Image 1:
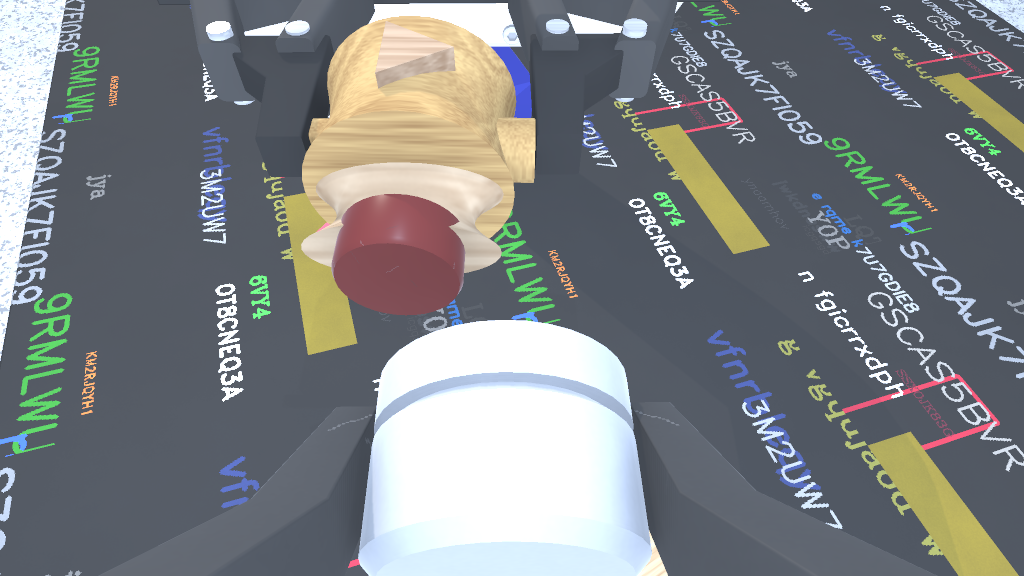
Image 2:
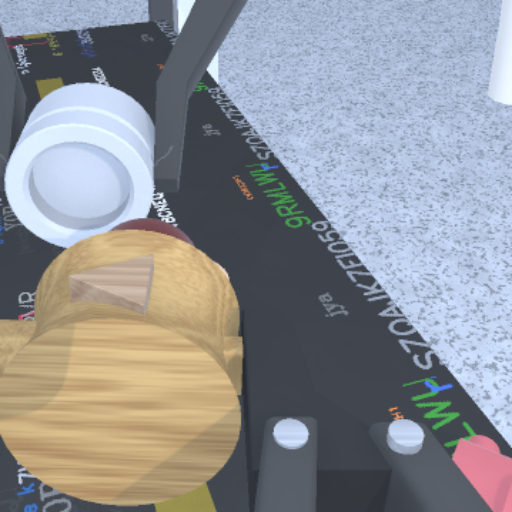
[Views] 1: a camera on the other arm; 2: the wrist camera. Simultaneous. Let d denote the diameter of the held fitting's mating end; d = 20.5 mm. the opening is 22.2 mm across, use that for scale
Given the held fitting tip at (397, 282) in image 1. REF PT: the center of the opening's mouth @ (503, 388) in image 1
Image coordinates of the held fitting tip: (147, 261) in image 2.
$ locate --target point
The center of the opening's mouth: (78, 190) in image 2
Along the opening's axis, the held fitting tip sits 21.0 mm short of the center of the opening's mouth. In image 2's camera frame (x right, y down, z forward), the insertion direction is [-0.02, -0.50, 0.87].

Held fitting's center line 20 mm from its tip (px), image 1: (410, 187)
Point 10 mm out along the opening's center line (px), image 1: (502, 326)
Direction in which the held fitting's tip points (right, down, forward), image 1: [-0.02, 0.82, -0.57]
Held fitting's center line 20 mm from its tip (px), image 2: (136, 323)
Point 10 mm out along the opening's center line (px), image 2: (71, 215)
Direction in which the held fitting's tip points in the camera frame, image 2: [0.01, -0.44, 0.90]
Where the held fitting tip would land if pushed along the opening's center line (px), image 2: (154, 204)
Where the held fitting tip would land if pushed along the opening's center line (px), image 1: (383, 402)

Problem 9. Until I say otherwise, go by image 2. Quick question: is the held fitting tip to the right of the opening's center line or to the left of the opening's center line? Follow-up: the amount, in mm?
17 mm right

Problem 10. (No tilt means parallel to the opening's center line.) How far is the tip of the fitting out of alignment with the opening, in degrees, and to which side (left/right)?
3 degrees, right

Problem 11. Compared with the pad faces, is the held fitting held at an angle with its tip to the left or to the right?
Right

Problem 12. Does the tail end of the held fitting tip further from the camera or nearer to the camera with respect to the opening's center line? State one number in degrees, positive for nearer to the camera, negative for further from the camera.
3

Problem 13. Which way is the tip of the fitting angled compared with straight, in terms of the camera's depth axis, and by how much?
Away from the camera, 3°
